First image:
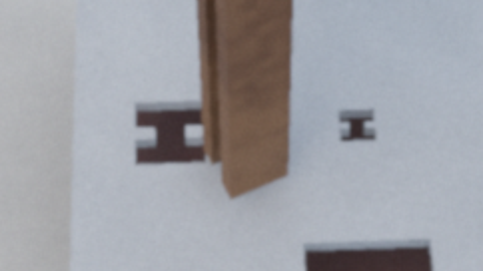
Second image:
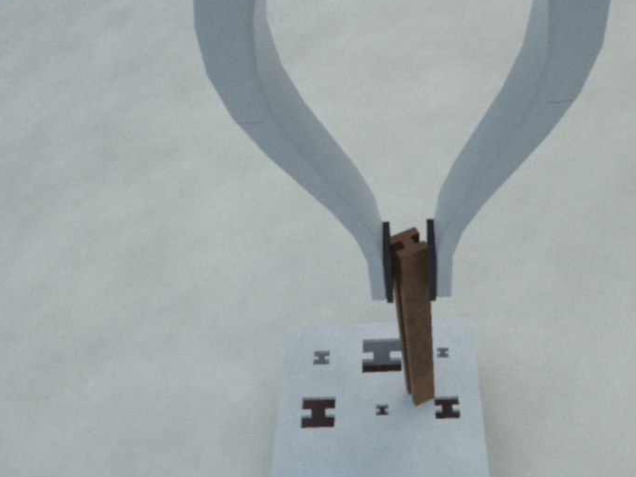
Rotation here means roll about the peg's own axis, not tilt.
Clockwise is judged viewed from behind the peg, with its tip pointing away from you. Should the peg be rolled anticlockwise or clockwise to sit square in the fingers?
Clockwise
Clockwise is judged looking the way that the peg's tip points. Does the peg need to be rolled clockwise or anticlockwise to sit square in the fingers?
Clockwise
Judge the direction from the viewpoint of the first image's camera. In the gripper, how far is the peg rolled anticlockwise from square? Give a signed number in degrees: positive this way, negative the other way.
24
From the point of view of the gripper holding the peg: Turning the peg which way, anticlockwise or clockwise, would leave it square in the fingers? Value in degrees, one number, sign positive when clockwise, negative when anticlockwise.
24
